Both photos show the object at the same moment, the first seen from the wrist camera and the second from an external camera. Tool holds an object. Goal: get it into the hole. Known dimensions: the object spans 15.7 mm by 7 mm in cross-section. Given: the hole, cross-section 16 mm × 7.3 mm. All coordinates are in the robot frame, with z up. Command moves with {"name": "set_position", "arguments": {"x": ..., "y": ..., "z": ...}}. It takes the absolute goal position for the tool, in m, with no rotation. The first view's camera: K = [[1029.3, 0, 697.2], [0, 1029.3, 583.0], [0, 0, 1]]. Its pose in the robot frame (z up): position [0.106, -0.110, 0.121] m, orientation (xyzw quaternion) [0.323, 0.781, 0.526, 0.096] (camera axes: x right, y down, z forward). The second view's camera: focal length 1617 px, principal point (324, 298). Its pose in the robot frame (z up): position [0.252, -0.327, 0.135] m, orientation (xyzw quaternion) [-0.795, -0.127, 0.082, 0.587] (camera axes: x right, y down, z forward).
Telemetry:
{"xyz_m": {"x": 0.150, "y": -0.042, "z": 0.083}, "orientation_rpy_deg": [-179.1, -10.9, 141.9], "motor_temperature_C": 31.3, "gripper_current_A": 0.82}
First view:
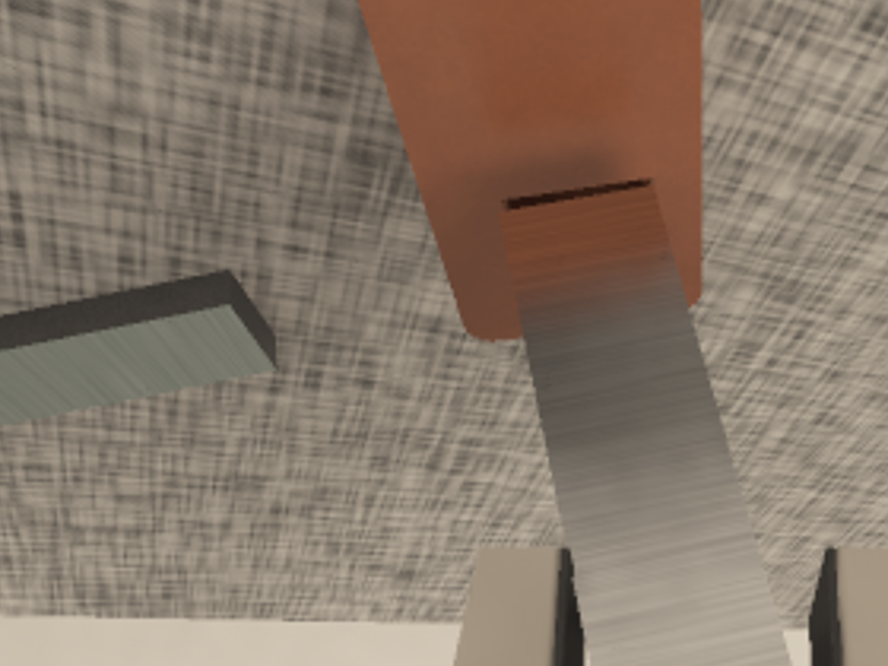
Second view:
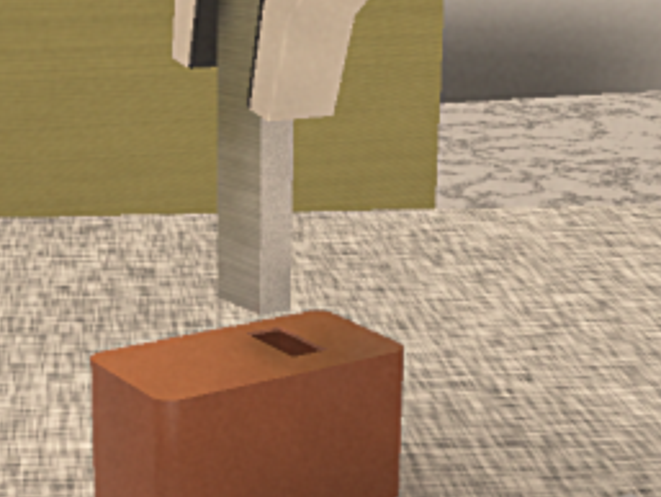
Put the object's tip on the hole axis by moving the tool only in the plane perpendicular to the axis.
{"name": "set_position", "arguments": {"x": 0.154, "y": -0.035, "z": 0.083}}
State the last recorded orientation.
[-179.1, -10.9, 141.9]
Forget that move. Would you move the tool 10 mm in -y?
{"name": "set_position", "arguments": {"x": 0.150, "y": -0.052, "z": 0.083}}
